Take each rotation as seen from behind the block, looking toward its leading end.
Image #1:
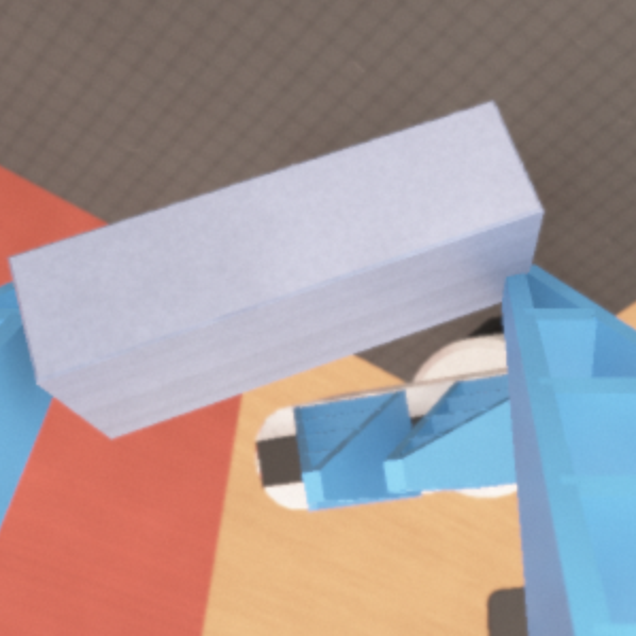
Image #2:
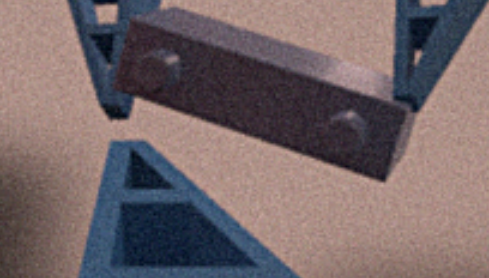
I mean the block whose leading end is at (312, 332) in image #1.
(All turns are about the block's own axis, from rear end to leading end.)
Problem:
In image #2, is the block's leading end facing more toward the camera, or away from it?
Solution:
Toward
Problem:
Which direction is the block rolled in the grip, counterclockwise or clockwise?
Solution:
Counterclockwise
